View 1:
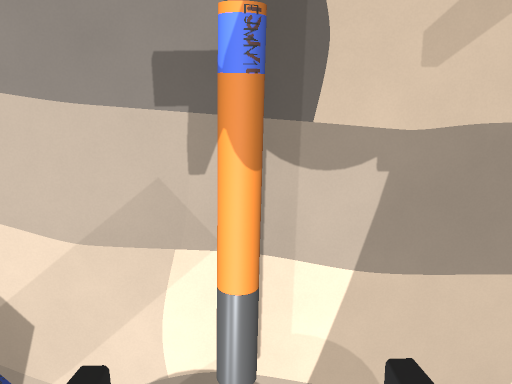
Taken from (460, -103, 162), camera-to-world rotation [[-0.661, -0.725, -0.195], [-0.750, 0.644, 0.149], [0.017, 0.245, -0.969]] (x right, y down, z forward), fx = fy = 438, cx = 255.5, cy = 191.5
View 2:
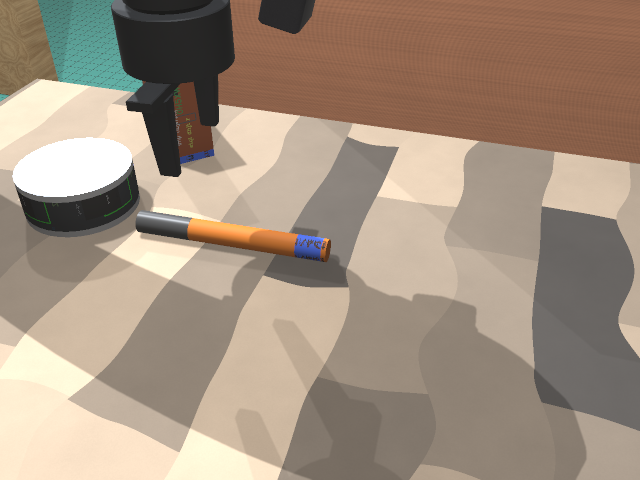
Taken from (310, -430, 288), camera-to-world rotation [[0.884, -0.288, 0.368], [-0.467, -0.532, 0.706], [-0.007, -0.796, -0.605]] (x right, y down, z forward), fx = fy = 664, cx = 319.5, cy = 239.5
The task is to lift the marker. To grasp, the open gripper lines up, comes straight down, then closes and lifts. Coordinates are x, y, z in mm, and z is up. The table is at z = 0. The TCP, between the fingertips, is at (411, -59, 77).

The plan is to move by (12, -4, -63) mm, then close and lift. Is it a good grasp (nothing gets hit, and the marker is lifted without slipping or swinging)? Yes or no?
No
